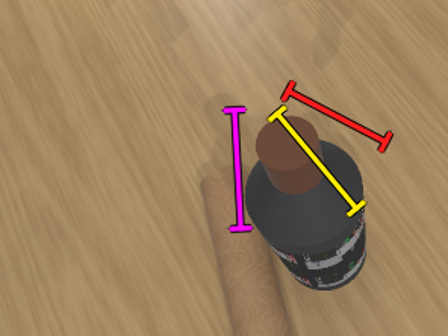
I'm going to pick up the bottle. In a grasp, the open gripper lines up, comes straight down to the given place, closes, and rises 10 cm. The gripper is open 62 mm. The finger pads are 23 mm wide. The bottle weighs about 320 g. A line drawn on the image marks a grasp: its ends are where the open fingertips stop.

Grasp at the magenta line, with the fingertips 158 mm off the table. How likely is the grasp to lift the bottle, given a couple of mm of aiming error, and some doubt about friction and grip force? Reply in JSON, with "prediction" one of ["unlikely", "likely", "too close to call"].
{"prediction": "unlikely"}
